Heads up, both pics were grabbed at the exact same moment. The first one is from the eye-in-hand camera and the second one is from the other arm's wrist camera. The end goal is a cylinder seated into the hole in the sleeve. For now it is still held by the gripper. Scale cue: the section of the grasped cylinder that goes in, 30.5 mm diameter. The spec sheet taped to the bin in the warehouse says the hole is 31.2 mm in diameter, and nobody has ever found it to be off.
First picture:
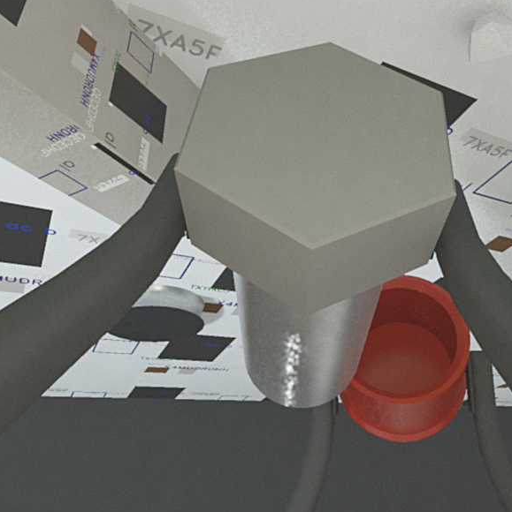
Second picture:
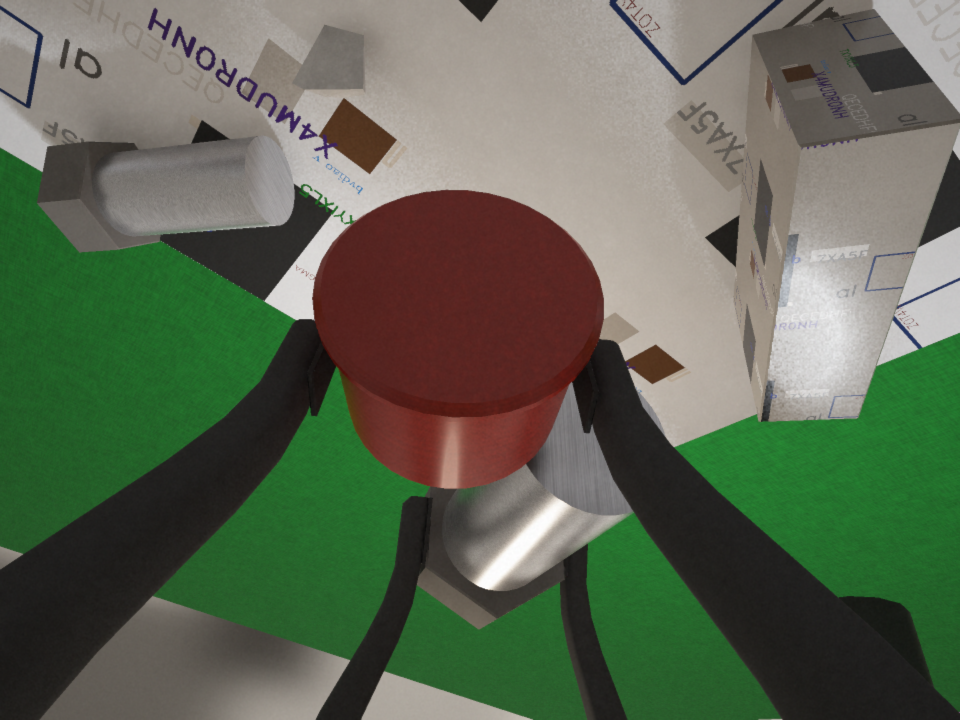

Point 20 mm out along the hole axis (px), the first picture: (398, 297)
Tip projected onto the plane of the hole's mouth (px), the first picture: (304, 354)
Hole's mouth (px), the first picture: (399, 333)
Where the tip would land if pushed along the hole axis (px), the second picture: (597, 424)
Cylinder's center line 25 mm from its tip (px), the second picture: (544, 482)
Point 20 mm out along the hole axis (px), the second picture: (450, 437)
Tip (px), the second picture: (592, 433)
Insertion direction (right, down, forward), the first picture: [0.09, 0.64, 0.76]
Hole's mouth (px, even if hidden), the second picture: (454, 388)
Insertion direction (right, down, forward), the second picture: [0.07, -0.54, -0.84]
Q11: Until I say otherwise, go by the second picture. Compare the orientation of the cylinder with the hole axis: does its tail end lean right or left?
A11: Left
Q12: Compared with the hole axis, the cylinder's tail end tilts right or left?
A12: Left
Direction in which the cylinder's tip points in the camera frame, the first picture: [-0.11, 0.63, 0.77]
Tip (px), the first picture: (302, 348)
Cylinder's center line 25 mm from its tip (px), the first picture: (306, 303)
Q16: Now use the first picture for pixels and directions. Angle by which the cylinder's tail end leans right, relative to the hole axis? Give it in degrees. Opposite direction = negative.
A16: 11
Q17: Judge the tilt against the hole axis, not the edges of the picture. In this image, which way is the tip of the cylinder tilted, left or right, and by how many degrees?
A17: Left, 11 degrees
